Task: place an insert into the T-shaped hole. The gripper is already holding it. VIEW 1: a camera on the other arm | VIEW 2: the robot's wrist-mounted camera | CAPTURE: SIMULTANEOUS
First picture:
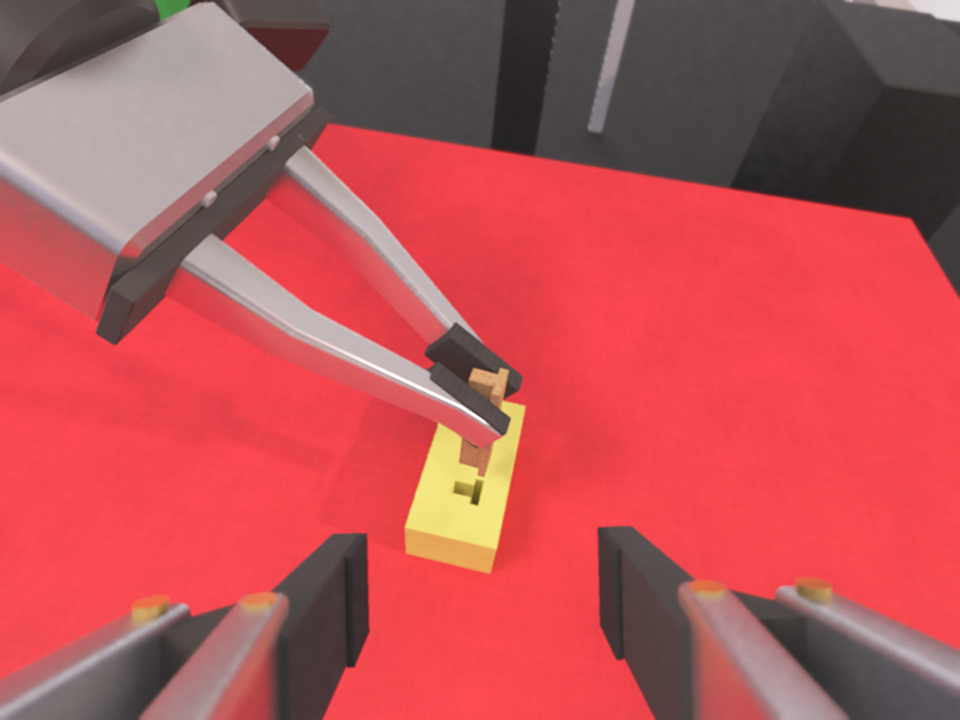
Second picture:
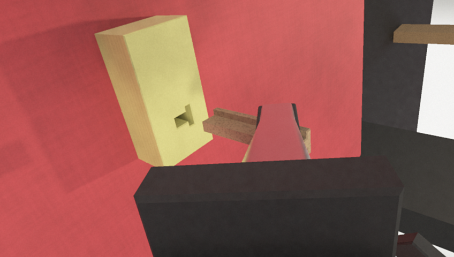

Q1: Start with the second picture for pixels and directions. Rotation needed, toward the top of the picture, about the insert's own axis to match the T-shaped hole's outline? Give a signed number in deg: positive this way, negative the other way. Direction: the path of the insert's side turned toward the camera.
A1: -3.2
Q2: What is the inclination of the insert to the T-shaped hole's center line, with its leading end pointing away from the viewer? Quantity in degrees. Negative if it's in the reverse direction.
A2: -0.4
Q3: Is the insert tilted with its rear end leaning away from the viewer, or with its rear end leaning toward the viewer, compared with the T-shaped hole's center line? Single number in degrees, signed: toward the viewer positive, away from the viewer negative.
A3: -0.4
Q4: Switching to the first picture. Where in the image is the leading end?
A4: (474, 462)
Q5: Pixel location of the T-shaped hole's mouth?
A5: (467, 489)
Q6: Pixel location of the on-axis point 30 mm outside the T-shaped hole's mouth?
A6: (471, 453)
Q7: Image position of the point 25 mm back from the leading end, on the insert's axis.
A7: (479, 429)
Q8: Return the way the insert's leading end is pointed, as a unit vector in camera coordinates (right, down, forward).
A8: [-0.10, 0.65, 0.75]
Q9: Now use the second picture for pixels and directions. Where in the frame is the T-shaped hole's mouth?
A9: (184, 118)
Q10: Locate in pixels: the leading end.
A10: (210, 121)
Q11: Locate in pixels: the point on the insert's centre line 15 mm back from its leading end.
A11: (230, 127)
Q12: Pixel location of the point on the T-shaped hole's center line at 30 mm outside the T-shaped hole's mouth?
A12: (221, 129)
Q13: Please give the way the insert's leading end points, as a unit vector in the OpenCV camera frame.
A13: [-0.75, -0.21, 0.62]
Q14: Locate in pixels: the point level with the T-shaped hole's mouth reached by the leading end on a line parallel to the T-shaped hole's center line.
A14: (185, 114)
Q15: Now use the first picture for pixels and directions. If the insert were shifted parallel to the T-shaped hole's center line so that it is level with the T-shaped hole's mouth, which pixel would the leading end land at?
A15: (470, 486)
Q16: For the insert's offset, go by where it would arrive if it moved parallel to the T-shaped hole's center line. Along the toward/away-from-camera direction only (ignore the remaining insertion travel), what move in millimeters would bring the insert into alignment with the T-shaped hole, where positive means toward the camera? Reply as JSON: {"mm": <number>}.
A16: {"mm": 1.8}
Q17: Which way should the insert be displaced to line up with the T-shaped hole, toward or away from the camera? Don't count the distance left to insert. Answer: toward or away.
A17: toward
